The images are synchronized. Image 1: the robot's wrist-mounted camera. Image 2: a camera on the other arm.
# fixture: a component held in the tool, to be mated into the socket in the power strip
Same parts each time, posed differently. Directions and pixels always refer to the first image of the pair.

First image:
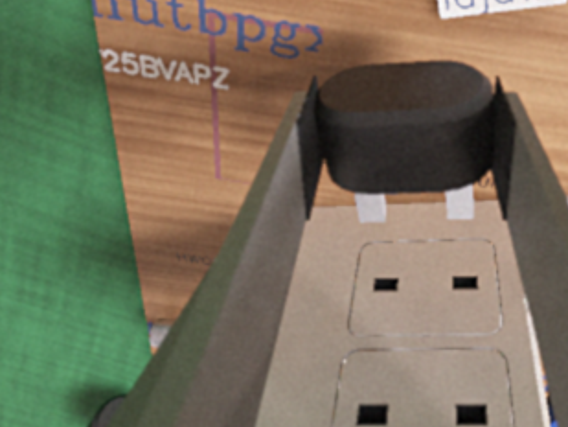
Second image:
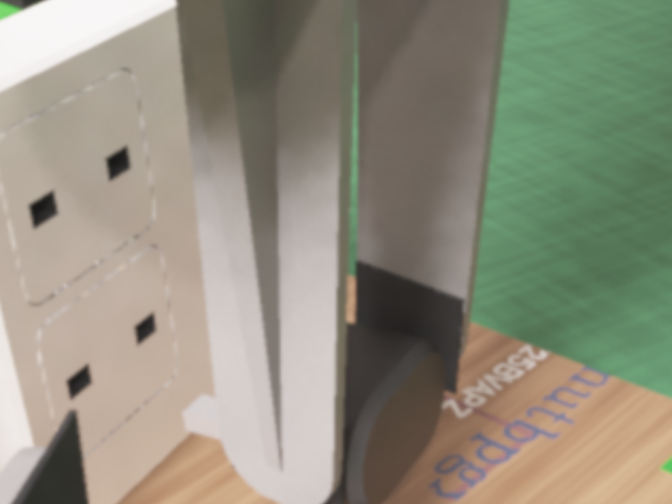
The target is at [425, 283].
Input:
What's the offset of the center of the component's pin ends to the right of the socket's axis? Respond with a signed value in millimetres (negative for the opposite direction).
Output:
0
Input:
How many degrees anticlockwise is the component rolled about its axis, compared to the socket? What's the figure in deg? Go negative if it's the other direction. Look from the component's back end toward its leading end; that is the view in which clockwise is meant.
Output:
0.0
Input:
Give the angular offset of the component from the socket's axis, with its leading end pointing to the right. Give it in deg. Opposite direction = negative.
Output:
0.0
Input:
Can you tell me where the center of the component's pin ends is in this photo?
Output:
[416, 216]
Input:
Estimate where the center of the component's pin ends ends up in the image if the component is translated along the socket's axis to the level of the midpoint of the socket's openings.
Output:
[424, 283]

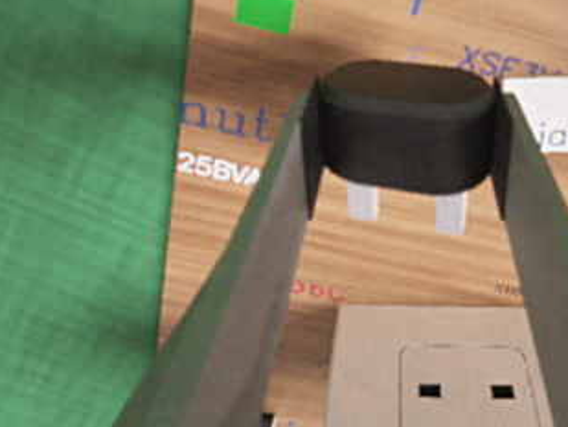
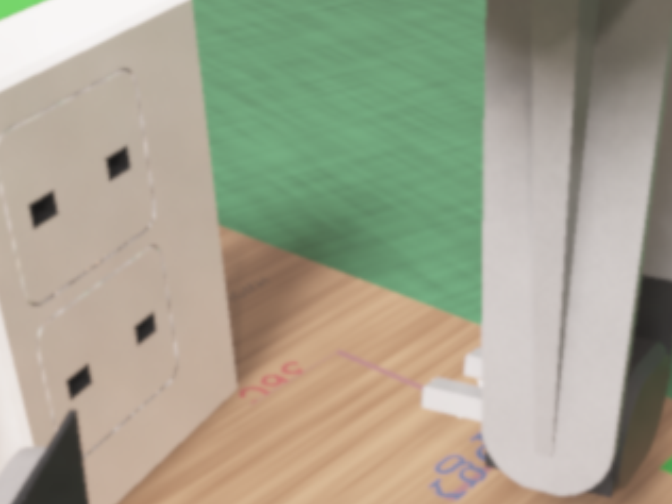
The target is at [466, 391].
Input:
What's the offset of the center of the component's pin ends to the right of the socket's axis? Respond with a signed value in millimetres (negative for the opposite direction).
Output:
-19
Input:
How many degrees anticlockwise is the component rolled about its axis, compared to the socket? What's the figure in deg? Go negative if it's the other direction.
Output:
-14.5
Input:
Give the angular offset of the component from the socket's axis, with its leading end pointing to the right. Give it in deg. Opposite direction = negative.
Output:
1.4
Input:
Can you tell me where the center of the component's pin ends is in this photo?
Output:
[406, 222]
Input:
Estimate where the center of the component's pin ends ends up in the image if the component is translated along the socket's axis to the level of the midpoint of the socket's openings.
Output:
[401, 389]

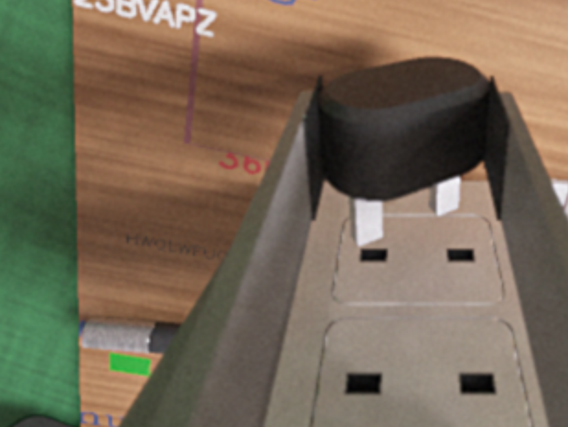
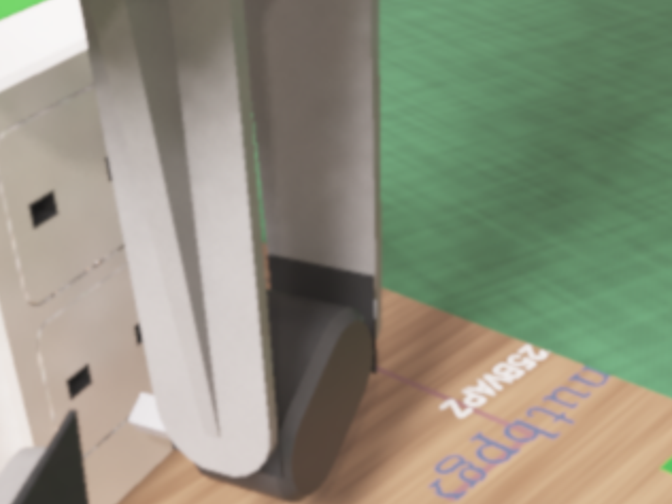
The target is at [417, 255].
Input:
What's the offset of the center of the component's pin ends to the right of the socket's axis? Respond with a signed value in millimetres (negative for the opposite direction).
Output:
-3
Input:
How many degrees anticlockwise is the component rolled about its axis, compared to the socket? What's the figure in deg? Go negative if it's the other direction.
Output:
30.7
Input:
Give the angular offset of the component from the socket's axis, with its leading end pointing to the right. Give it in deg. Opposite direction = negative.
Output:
0.0
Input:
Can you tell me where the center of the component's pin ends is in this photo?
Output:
[406, 223]
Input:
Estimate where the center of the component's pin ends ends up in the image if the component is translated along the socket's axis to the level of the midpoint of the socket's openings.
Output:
[406, 251]

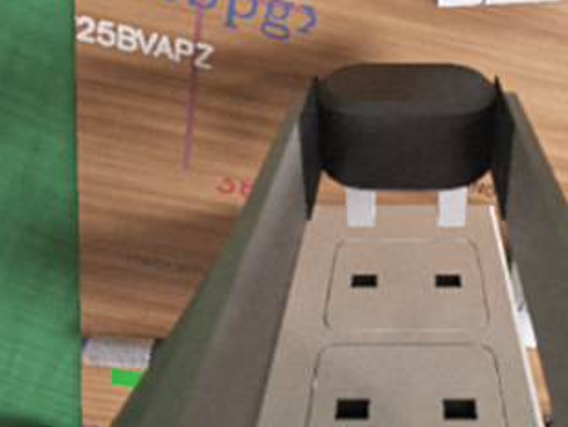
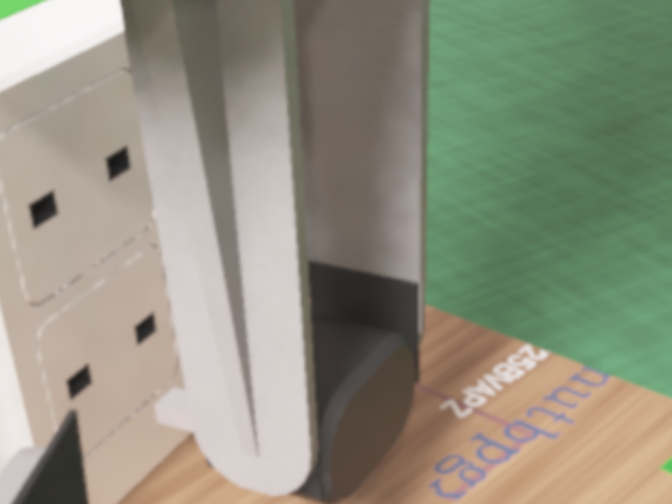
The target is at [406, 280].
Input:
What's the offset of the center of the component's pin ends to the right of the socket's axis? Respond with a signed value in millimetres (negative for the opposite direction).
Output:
0
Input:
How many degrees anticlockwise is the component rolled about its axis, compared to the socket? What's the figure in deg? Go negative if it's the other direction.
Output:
0.0
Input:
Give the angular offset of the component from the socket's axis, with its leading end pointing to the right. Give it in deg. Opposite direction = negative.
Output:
0.0
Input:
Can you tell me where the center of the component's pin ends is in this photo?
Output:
[406, 222]
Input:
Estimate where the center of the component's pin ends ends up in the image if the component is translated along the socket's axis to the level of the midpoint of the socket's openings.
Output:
[406, 280]

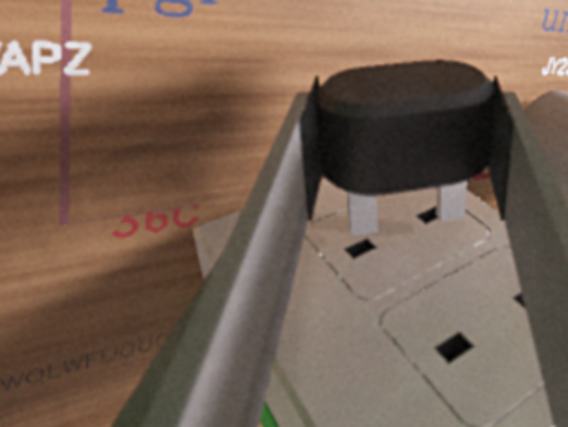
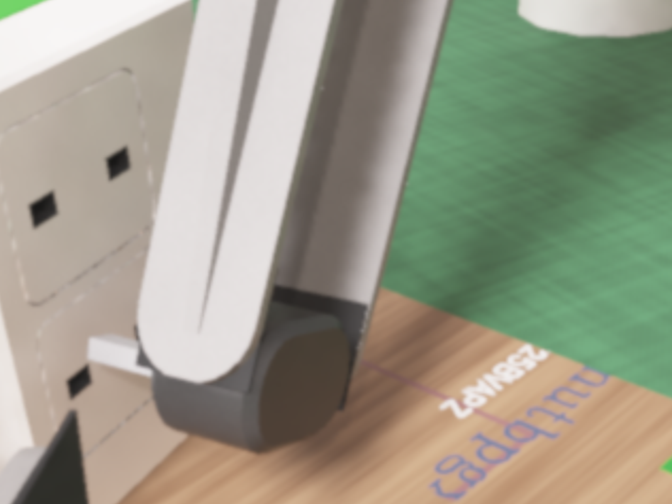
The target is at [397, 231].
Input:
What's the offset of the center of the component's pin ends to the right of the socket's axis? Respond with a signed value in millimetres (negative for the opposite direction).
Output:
3
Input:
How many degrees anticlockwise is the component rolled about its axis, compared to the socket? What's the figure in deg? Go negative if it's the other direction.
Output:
-22.6
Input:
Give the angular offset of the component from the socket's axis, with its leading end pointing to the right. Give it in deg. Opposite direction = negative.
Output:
0.6
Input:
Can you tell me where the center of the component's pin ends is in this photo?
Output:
[407, 223]
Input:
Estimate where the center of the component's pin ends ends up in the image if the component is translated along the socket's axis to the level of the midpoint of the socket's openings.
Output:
[407, 240]

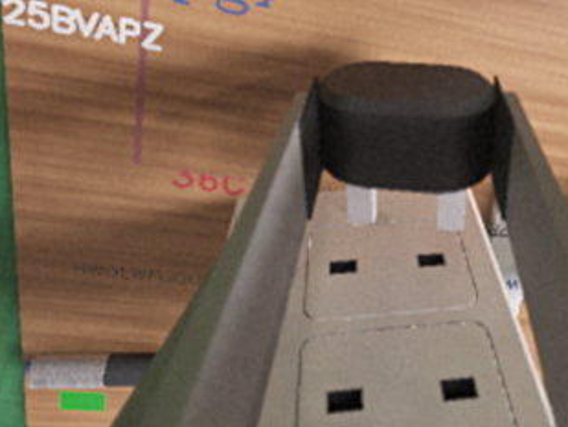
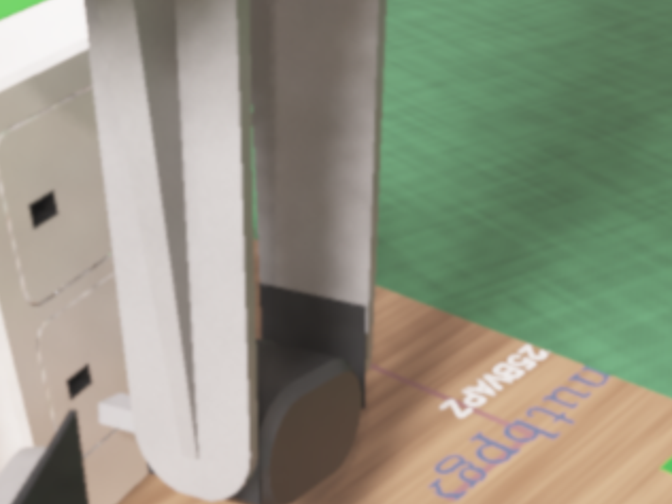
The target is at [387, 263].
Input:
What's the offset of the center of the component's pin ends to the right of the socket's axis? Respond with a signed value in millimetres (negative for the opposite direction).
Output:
5
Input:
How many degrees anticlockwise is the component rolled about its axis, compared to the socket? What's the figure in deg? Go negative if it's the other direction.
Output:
-14.0
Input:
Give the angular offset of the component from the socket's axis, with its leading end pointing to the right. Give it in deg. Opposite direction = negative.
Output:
0.0
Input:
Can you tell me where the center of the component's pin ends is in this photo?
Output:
[406, 222]
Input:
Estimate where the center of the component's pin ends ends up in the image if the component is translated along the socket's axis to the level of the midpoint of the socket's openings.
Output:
[406, 253]
